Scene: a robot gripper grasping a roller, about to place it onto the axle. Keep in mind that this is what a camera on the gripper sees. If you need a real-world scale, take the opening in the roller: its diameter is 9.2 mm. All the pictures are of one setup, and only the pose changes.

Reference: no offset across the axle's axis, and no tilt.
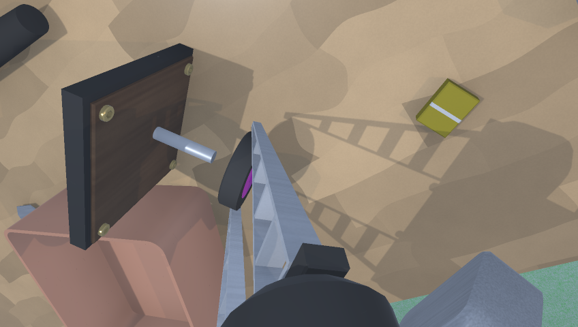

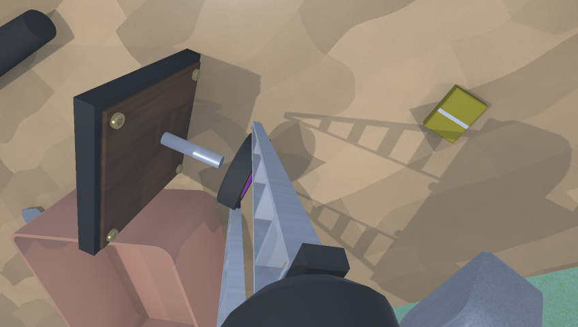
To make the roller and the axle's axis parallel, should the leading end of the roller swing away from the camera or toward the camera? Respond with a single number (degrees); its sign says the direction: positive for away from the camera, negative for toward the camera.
3.0
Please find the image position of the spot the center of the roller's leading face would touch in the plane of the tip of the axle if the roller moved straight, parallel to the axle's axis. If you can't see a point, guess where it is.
(222, 160)

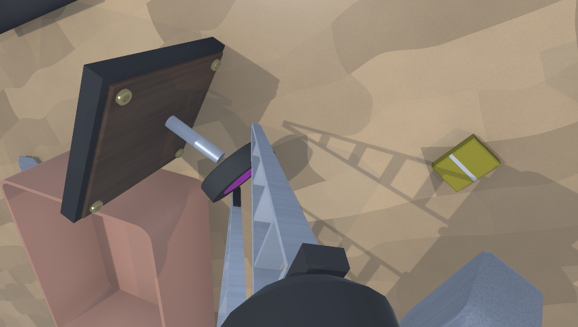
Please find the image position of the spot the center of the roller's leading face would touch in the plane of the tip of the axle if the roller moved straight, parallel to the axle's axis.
(223, 156)

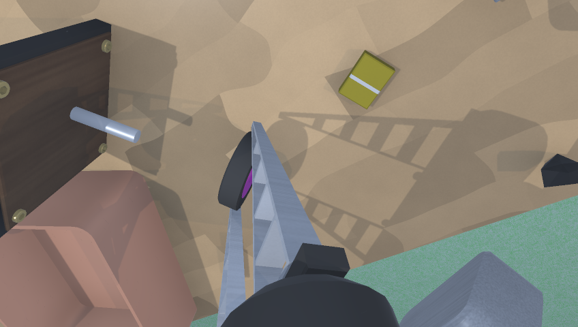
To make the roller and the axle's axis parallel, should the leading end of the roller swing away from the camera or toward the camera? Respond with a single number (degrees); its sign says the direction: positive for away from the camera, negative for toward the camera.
-5.0
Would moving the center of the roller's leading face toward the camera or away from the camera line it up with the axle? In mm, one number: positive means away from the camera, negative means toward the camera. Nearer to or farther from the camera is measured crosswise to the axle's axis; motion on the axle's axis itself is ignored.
-1.2
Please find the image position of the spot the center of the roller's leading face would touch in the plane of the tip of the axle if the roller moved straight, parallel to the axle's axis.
(140, 130)

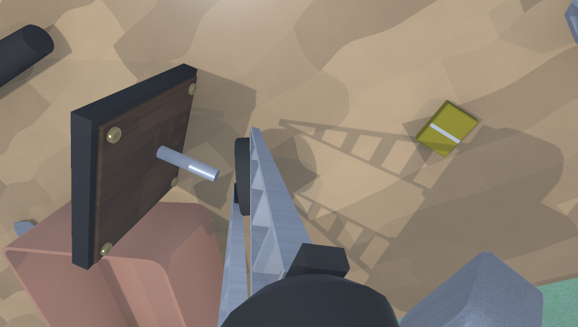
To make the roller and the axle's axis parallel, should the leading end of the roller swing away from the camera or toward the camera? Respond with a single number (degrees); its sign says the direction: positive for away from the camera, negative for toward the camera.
3.6
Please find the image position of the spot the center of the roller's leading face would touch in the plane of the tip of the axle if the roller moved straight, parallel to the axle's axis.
(220, 168)

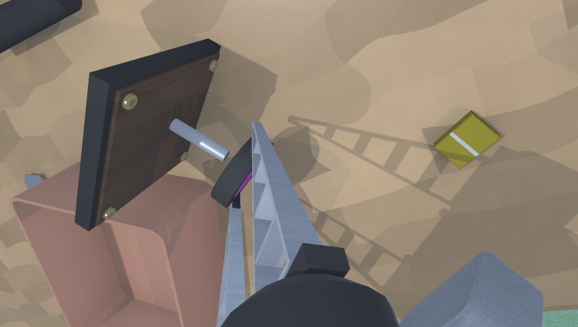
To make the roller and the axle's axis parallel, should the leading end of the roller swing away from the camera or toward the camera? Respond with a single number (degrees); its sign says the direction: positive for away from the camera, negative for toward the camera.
3.4
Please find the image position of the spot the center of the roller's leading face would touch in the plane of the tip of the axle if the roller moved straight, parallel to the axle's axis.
(224, 158)

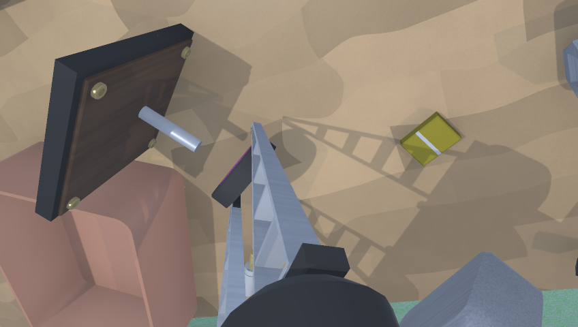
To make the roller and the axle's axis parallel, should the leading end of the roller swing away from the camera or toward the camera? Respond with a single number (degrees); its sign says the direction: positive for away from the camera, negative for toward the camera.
4.7
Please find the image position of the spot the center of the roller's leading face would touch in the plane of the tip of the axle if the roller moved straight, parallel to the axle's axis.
(200, 142)

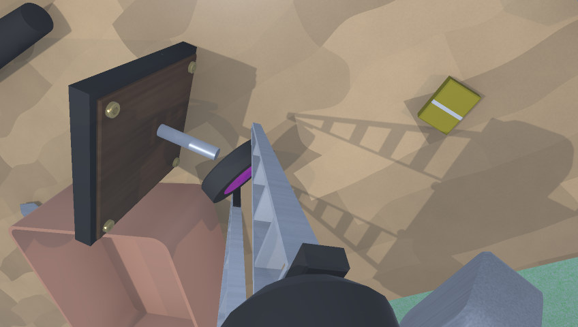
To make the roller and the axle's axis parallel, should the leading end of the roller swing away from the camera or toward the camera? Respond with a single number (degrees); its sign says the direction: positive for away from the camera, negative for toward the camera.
-2.4
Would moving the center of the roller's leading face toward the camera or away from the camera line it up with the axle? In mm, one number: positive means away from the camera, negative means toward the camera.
1.2
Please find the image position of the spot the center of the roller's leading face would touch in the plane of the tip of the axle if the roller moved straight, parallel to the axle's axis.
(216, 155)
